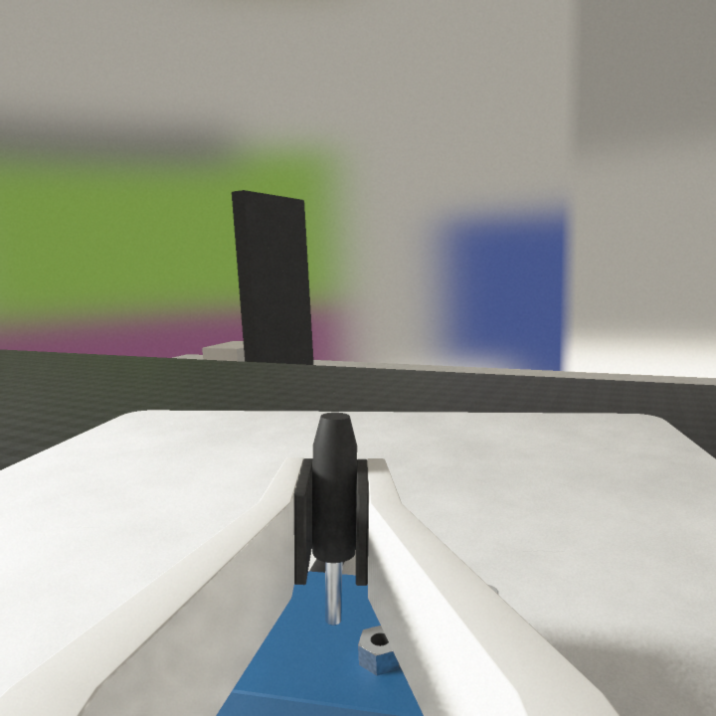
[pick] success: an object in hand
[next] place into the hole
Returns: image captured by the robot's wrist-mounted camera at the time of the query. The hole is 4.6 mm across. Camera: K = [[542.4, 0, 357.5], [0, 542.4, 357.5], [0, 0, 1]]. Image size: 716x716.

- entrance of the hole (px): x=380, y=639
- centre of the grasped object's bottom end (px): x=333, y=621
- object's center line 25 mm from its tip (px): x=334, y=523
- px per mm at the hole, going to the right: 4.3
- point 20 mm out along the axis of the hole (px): x=376, y=560
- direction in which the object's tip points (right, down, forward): [-0.01, 0.99, 0.15]
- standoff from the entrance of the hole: 2.6 mm
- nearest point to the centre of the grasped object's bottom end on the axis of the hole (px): x=379, y=629
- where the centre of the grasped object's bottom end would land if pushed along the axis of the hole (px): x=333, y=631
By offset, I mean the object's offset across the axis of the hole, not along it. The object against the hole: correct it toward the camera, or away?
toward the camera
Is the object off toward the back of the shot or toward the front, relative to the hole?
Toward the back
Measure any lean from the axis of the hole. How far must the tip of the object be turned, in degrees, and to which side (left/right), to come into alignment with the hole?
3 degrees, right
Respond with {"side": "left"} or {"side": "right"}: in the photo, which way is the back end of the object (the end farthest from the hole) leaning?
{"side": "right"}
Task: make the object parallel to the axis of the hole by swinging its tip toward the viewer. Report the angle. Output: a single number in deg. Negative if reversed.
-1
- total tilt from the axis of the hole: 4°
